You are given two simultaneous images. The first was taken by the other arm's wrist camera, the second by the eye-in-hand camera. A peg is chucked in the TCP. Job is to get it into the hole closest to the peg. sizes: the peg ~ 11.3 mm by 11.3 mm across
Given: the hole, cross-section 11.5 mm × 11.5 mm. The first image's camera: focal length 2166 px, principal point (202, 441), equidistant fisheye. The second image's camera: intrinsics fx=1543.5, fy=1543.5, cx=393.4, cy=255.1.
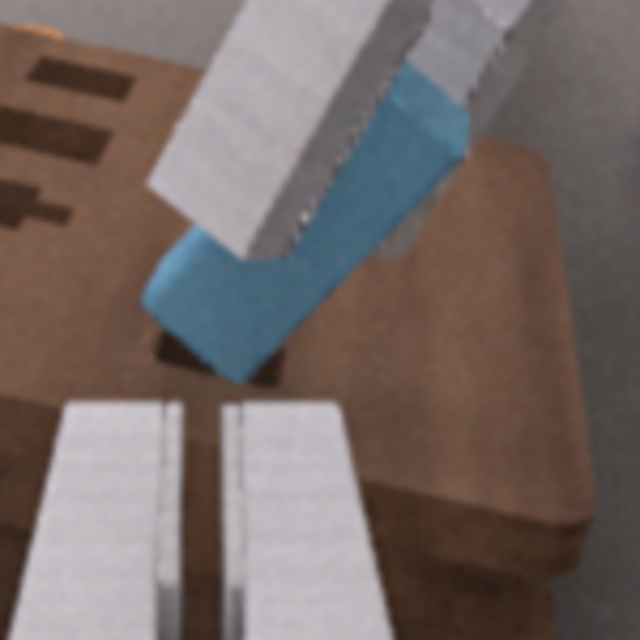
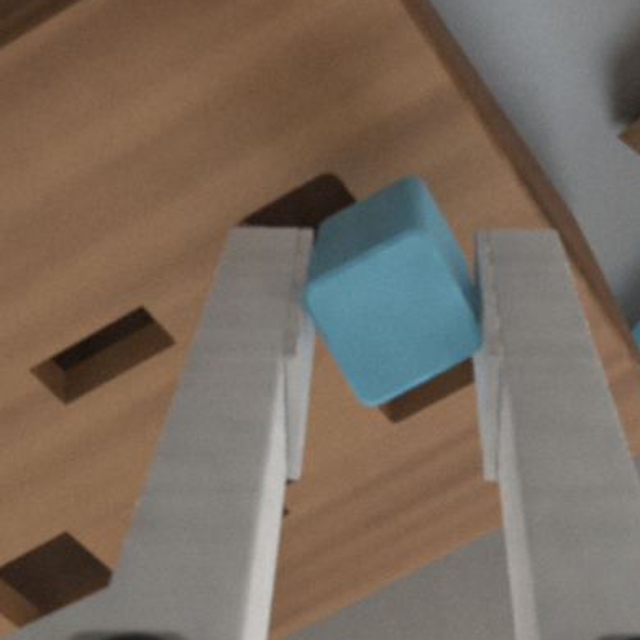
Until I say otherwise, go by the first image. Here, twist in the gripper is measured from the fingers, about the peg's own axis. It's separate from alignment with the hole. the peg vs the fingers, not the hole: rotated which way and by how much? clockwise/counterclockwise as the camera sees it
counterclockwise, 29.2°

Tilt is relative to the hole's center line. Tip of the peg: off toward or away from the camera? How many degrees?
Away, 5.2°

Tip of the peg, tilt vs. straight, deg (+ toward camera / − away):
-5.2°

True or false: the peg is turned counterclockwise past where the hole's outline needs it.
False

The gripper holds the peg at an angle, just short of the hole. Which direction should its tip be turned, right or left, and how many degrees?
Right, 28.0 degrees

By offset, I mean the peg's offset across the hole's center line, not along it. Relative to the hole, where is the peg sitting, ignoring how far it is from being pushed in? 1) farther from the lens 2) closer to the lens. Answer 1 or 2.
2

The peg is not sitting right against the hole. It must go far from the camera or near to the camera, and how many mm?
Far from the camera, by 7 mm.

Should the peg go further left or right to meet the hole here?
right

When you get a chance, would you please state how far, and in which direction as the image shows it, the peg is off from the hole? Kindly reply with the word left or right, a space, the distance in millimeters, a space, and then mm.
left 2 mm
